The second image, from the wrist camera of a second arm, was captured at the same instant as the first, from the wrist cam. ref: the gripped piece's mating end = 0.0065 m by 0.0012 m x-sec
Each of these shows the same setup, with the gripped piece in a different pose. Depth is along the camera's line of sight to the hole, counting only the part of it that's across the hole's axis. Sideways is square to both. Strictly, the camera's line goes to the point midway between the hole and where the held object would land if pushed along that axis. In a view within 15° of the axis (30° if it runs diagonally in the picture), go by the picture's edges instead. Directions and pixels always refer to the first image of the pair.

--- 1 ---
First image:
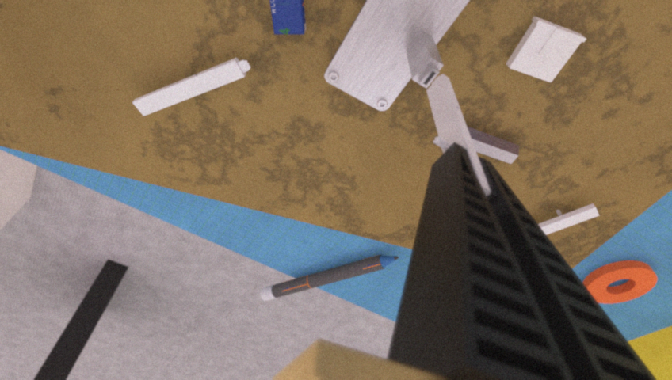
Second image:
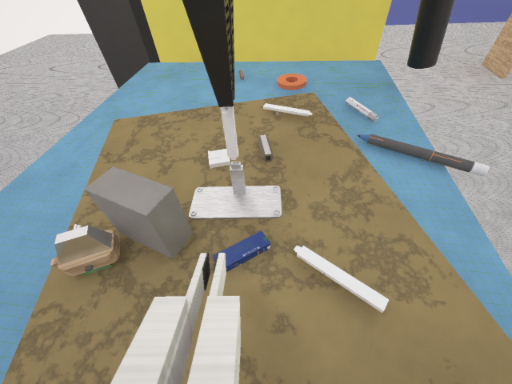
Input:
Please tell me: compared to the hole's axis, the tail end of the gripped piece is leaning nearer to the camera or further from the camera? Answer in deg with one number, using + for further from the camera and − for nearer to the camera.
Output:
+1.6

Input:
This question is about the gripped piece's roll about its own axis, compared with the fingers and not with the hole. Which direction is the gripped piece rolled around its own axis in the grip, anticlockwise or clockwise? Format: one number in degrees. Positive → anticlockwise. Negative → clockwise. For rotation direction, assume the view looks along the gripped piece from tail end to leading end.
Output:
-4.5

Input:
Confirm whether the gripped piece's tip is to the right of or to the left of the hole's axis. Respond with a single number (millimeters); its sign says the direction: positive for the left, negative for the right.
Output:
-2.8

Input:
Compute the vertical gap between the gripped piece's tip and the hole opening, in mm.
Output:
2.9 mm

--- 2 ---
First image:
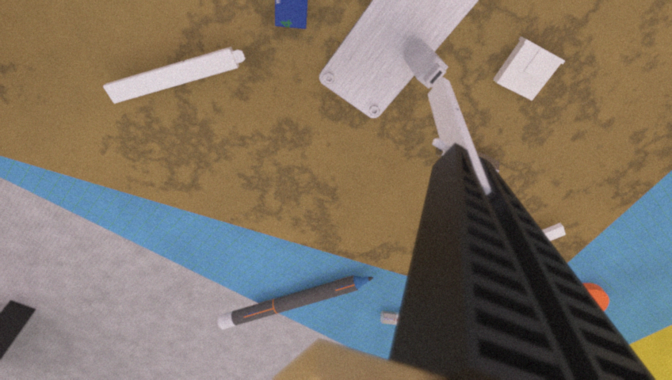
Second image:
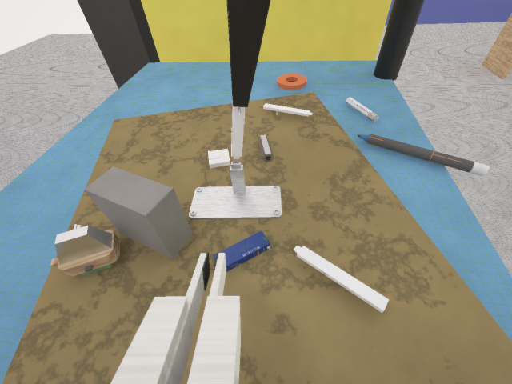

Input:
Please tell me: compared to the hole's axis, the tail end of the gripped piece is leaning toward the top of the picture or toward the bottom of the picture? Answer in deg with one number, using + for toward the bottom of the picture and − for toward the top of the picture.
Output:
+6.4

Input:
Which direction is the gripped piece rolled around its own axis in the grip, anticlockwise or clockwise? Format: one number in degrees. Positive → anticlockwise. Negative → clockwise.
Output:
0.0

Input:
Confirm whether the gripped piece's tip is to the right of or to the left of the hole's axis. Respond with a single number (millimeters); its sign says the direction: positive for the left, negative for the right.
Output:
+0.8

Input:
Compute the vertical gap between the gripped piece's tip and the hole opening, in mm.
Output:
5.2 mm

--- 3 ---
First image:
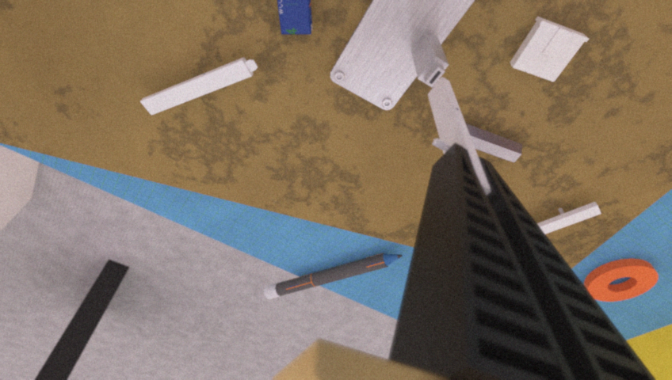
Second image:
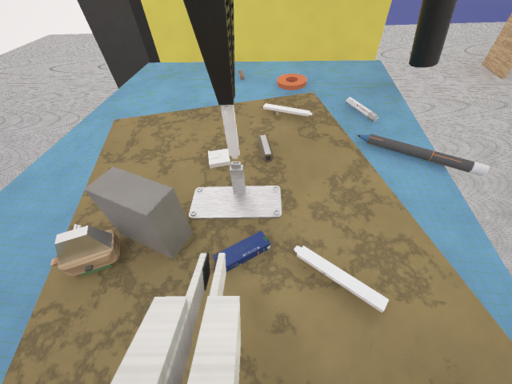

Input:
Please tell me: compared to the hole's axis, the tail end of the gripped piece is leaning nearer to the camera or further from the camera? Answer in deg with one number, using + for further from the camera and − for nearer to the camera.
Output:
0.0

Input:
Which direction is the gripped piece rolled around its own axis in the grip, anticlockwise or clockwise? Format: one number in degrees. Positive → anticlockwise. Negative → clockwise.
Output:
0.0

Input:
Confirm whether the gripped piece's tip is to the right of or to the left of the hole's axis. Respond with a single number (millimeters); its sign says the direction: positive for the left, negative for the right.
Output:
0.0

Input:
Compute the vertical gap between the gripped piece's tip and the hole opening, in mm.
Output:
6.0 mm

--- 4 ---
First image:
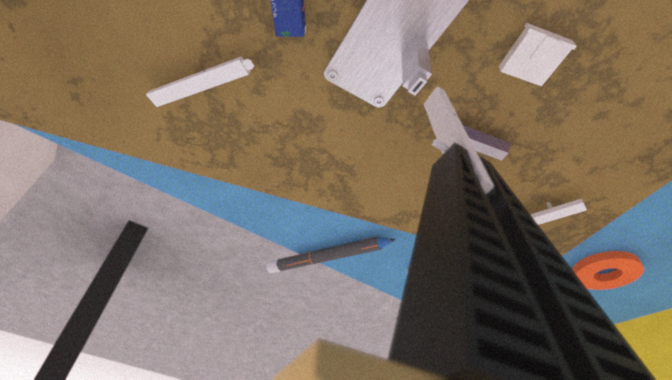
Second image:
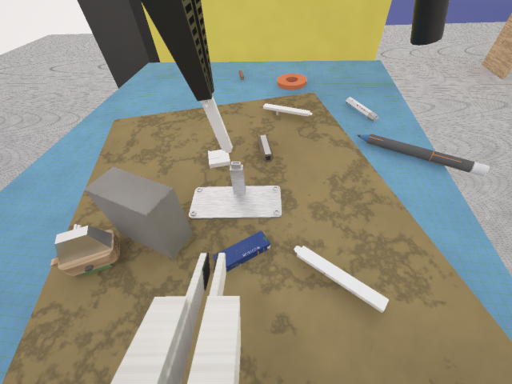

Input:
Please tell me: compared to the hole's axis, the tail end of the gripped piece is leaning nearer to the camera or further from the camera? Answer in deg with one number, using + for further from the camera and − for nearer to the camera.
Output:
-8.7

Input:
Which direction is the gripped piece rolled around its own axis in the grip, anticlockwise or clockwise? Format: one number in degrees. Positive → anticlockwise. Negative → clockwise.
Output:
-0.1

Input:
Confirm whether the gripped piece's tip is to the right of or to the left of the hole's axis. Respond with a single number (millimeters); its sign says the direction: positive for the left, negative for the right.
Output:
-6.7

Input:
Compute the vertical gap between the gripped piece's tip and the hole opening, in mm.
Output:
10.7 mm
